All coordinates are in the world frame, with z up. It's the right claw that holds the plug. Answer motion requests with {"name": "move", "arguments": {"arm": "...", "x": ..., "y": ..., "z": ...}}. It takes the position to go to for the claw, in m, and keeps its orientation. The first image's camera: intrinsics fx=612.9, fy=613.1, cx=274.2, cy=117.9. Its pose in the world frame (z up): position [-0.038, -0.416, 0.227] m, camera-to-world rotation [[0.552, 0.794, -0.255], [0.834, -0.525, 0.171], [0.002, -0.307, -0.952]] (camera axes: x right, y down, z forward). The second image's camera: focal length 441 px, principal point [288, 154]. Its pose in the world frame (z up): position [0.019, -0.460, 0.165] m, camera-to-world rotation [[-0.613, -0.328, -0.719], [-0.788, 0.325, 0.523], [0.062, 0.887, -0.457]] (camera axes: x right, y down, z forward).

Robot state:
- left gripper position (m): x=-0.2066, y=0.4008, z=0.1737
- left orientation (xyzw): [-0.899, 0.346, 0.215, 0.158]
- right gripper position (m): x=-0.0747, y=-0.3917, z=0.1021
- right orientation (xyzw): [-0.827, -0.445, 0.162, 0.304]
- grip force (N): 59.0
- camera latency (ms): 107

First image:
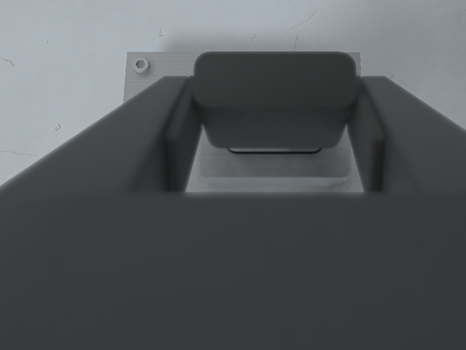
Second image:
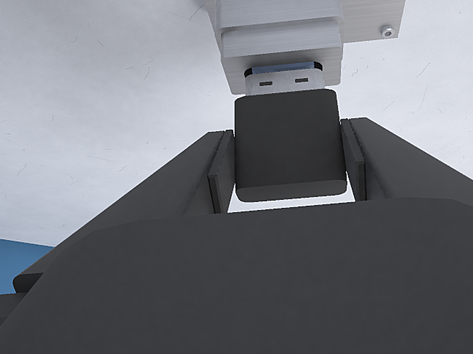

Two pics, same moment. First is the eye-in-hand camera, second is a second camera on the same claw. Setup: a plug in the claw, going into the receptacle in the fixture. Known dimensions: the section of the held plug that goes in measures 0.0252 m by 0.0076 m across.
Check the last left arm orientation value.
[-0.899, 0.346, 0.215, 0.158]

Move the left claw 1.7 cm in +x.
{"name": "move", "arguments": {"arm": "left", "x": -0.1896, "y": 0.4008, "z": 0.1737}}

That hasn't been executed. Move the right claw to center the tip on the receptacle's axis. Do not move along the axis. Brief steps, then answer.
Now at x=-0.0747, y=-0.3917, z=0.1021
Move by x=0.0000, y=0.0001, z=0.0000
x: -0.0747 + 0.0000 = -0.0747
y: -0.3917 + 0.0001 = -0.3916
z: 0.1021 + 0.0000 = 0.1021
Answer: {"name": "move", "arguments": {"arm": "right", "x": -0.0747, "y": -0.3916, "z": 0.1021}}
